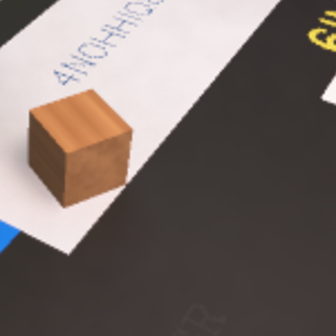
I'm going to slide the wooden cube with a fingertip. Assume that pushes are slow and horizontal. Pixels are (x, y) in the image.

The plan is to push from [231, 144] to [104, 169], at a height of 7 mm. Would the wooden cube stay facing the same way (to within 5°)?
No.
